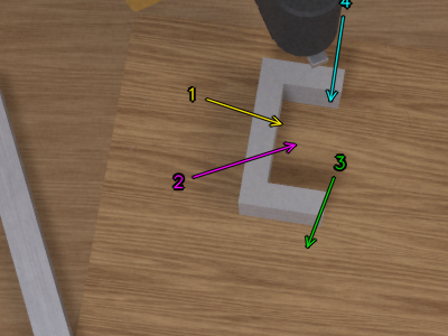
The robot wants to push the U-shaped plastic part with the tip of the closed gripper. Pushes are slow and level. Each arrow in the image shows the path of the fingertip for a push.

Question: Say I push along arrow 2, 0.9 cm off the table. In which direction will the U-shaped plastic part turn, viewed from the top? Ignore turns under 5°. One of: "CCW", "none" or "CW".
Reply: CCW
